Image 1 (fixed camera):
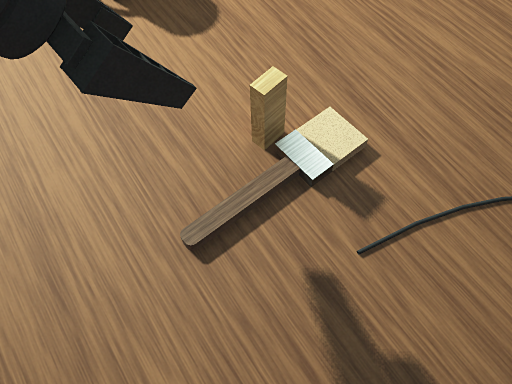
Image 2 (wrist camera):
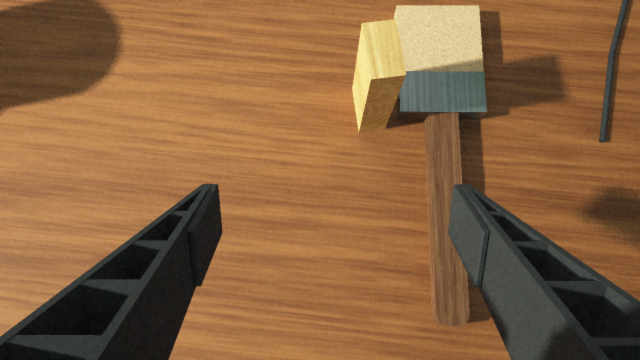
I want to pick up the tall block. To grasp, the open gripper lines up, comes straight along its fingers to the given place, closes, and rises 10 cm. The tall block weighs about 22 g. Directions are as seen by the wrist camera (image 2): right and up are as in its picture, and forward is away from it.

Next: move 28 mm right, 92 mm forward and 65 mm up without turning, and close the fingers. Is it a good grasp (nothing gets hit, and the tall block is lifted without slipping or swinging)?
Yes.

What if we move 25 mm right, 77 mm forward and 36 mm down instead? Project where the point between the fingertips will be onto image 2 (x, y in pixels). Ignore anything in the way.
(382, 275)

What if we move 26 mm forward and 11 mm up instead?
(333, 175)

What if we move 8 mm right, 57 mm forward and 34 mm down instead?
(348, 279)
